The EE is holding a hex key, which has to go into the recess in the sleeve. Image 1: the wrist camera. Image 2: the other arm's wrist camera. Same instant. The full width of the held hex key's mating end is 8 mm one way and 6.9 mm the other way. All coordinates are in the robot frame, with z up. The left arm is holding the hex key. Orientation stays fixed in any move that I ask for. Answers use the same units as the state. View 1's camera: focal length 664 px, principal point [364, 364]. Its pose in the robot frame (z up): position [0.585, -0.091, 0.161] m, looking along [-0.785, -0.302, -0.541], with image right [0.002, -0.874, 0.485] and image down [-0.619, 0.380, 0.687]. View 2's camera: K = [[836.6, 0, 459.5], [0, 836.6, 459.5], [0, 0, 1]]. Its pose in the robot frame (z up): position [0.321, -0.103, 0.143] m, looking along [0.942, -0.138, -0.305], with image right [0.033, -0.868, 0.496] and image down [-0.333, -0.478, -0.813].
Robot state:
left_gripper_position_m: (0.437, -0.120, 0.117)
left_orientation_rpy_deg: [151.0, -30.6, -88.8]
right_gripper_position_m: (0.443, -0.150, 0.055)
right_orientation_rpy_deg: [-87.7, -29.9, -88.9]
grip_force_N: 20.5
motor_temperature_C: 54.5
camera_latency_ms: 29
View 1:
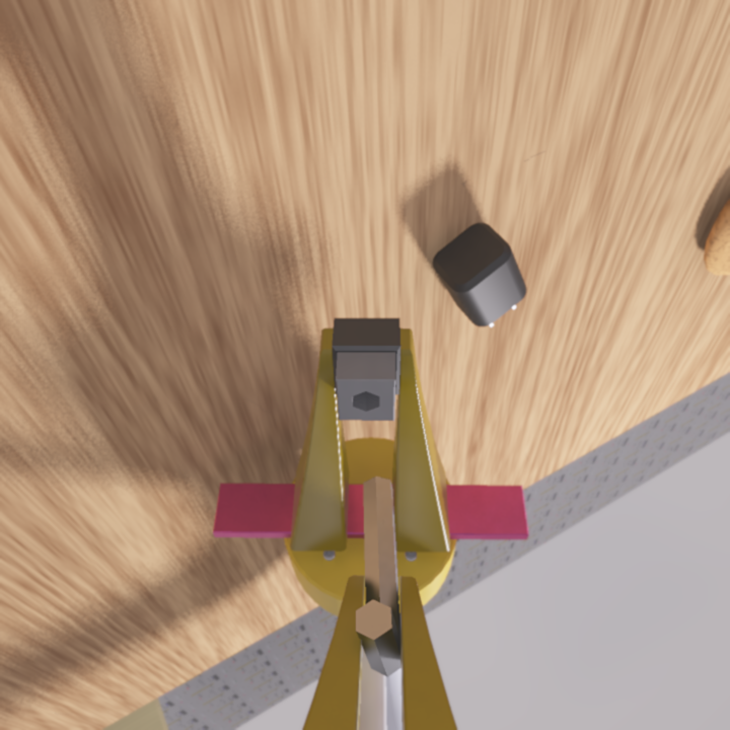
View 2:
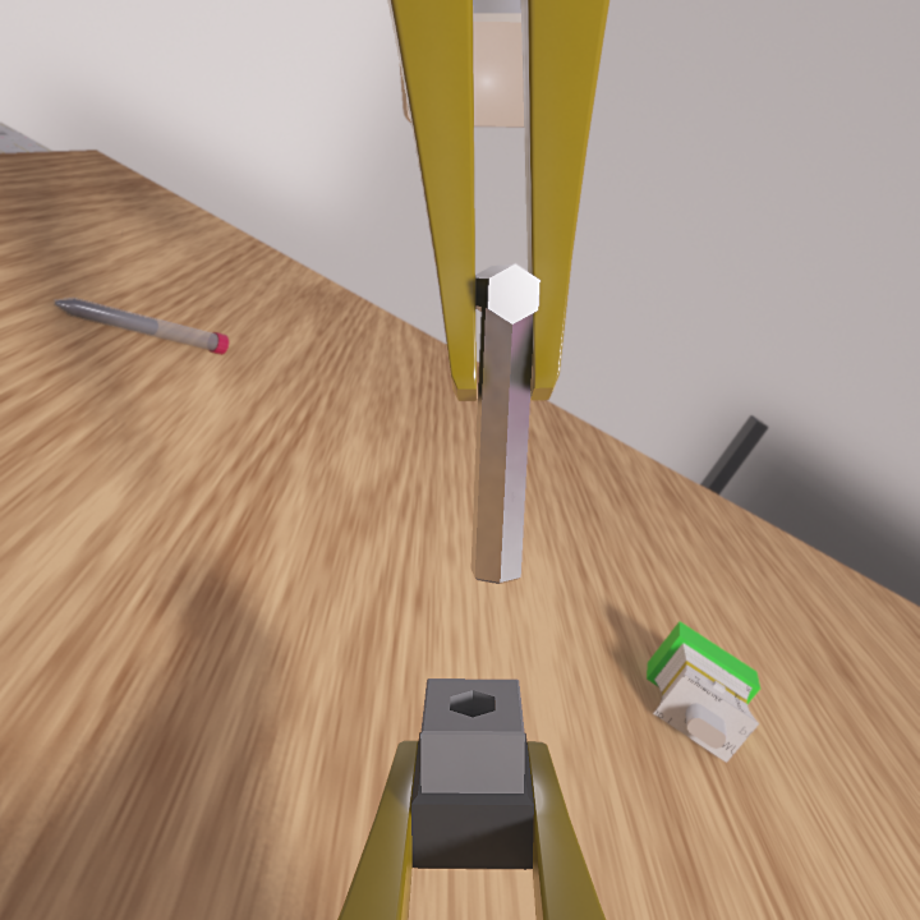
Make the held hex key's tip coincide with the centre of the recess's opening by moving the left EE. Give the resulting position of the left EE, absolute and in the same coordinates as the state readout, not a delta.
(0.439, -0.129, 0.094)
